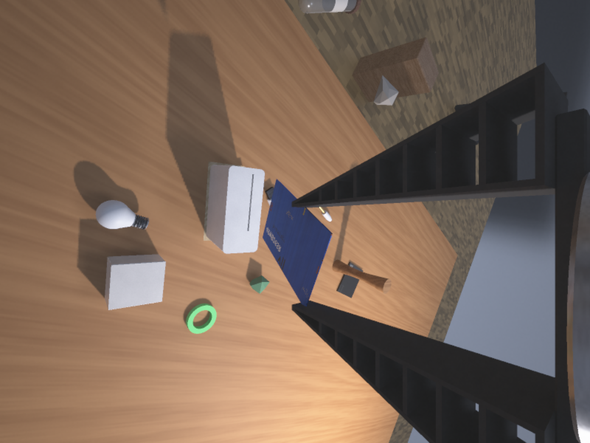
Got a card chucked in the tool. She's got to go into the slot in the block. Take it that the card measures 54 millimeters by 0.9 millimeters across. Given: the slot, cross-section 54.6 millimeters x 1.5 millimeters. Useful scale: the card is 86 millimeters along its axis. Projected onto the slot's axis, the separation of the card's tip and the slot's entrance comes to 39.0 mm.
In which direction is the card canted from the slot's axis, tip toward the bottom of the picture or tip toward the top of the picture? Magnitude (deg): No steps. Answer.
Up, 18°
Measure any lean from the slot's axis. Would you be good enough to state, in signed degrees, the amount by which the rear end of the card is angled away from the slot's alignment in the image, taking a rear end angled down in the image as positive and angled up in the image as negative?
+18°
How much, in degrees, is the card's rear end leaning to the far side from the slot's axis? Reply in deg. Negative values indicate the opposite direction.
-1
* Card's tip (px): (269, 209)
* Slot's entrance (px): (250, 203)
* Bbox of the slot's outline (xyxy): [247, 174, 253, 230]
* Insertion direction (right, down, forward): [-0.54, -0.19, 0.82]
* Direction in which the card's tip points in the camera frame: [-0.40, -0.47, 0.79]
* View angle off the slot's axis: 25°
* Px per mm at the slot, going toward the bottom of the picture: 1.0
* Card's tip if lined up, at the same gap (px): (269, 209)
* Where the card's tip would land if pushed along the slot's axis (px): (250, 203)
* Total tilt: 18°
